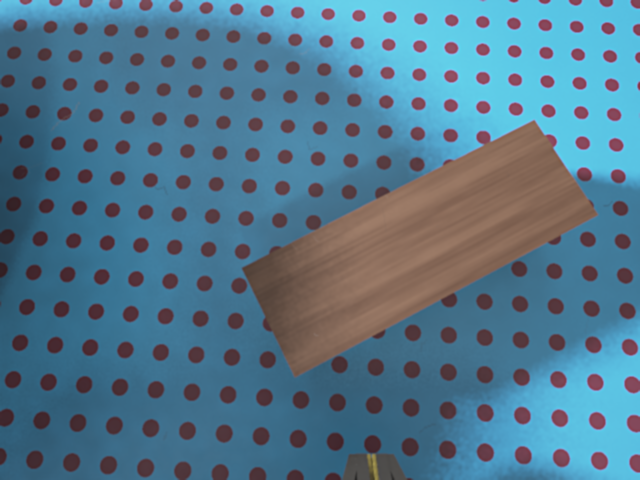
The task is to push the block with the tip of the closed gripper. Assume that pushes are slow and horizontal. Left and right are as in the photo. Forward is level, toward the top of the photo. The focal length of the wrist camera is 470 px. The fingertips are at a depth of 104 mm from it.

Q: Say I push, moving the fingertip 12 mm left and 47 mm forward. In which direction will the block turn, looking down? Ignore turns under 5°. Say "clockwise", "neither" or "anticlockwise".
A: clockwise

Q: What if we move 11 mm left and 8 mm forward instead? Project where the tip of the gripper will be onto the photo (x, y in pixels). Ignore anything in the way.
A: (322, 433)

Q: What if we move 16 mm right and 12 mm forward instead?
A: (441, 411)
